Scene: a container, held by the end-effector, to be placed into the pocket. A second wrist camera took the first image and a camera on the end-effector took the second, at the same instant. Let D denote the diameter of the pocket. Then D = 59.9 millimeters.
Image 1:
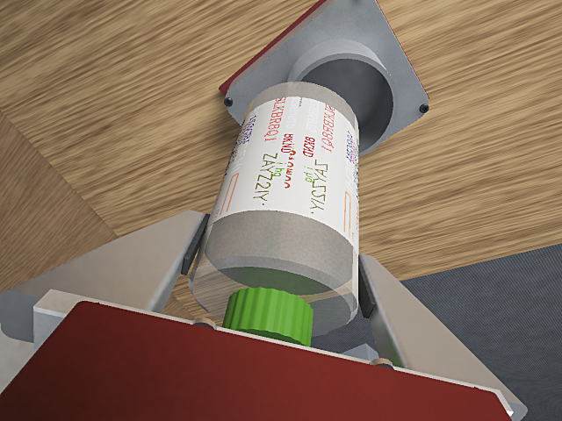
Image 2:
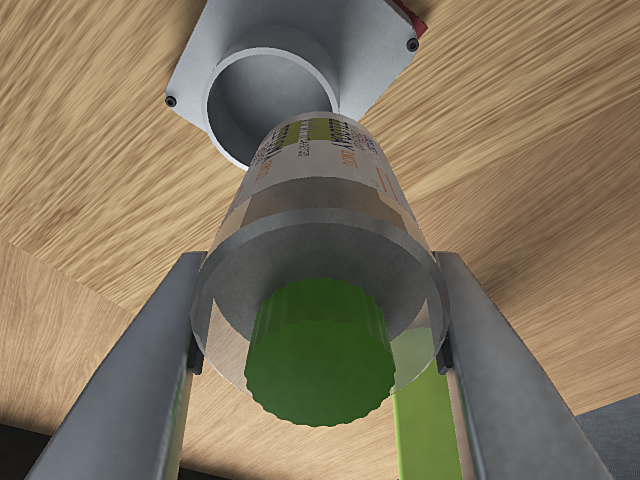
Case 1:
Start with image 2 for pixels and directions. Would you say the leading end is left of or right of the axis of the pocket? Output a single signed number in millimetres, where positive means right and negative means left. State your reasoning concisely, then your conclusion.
Leading end at (320, 179), pocket at (270, 120)
Gap along the axis ≈ 44.9 mm
Pushed straight in, it lands at (324, 125)
Its miss has a component of 54.1 px right
Scale that way ≈ 2.12 px/mm
Offset = 54.1 / 2.12 = 25.5 mm
Answer: +25.5
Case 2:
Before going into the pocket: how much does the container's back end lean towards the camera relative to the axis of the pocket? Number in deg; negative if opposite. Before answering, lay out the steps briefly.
If it were straight, the container would be seen about 35° from end-on
It's seen about 20° from end-on
Its back end leans 35 - 20 = 15° closer to the camera, so its leading end points farther from the camera
Answer: +15
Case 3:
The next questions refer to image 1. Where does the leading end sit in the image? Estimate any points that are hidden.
(300, 131)
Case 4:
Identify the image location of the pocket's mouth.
(340, 112)
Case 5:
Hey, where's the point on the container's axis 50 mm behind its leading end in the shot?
(286, 214)
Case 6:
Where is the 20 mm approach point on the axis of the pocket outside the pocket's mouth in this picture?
(344, 127)
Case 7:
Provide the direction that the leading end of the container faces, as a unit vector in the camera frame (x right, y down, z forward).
[0.14, -0.77, 0.62]
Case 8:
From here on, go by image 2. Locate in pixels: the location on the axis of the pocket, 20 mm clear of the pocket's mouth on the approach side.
(264, 141)
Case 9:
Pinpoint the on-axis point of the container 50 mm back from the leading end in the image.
(320, 241)
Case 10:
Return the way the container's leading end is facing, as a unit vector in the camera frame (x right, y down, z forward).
[0.00, -0.48, 0.88]
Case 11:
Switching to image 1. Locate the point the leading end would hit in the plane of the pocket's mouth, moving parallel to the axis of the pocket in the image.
(299, 97)
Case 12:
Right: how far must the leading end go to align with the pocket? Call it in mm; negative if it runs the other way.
+21.8
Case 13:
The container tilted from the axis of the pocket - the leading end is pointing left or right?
Right
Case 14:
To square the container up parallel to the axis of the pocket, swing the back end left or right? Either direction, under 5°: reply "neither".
Right
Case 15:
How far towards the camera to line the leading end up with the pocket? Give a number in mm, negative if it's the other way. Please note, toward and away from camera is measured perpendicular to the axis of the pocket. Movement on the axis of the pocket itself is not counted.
-13.6
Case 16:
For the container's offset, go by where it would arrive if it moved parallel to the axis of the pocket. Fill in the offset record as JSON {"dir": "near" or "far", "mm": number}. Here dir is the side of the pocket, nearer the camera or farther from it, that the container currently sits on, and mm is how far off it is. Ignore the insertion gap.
{"dir": "near", "mm": 13.6}
